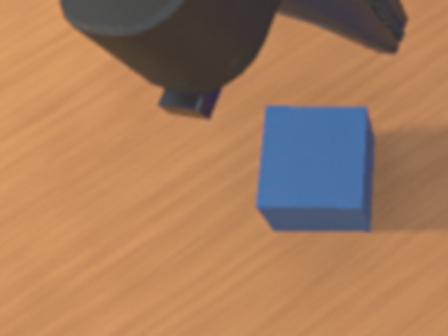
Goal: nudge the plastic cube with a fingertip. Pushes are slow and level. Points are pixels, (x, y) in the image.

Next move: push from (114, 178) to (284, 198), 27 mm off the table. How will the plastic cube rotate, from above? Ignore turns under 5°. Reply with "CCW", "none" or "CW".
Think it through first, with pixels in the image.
In the image, it goes mostly right.
The center of mass is at (319, 170). Projected to the push's height, it's at (314, 161).
The push's line passes below the center of mass.
Pushing right, below the center of mass, turns it counterclockwise.
Answer: CCW
